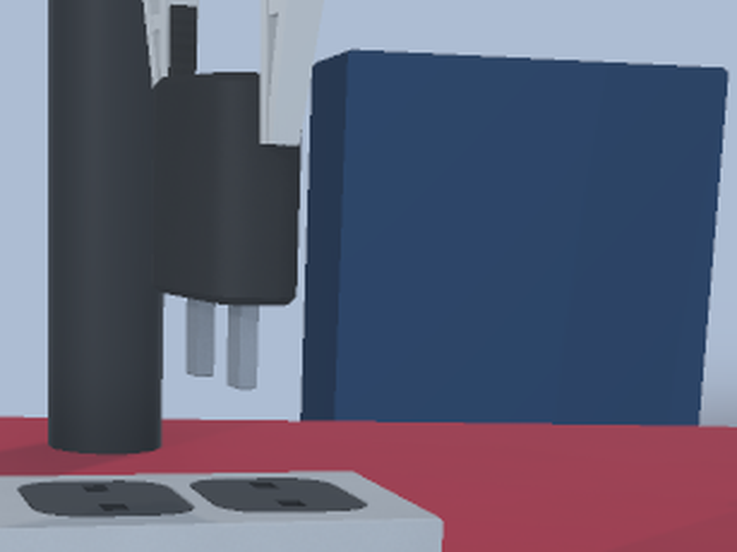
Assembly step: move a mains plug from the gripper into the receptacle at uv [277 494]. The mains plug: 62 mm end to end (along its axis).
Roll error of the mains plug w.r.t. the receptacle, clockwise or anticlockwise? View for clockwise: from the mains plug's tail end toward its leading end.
anticlockwise

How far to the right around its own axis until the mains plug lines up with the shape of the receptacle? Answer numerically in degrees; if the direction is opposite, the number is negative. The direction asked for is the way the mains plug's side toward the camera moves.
-9.5

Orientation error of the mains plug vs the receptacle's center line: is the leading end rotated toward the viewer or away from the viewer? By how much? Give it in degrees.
0.0°

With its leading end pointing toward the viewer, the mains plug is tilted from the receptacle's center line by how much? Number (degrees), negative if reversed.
0.0

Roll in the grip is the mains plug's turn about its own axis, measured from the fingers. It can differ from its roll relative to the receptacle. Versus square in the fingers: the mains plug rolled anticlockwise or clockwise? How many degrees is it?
clockwise, 0.9°

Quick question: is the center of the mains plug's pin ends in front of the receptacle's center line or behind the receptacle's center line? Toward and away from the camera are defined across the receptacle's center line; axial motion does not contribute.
in front

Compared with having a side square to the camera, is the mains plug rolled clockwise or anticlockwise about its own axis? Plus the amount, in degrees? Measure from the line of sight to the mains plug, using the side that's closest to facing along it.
anticlockwise, 23.6°

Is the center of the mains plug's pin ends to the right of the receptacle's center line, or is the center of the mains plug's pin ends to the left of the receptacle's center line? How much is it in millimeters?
left, 12.8 mm

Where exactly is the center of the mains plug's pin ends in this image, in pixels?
(220, 381)

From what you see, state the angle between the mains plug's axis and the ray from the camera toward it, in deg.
83.4°

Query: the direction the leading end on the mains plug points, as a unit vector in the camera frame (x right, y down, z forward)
[-0.04, 0.97, 0.23]

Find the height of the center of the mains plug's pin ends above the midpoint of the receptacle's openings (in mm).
25.2 mm

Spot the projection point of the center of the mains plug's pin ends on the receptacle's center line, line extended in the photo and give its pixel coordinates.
(280, 378)

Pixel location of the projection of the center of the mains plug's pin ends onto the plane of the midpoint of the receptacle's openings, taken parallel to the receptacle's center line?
(217, 500)

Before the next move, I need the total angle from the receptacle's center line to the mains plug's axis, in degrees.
0.0°
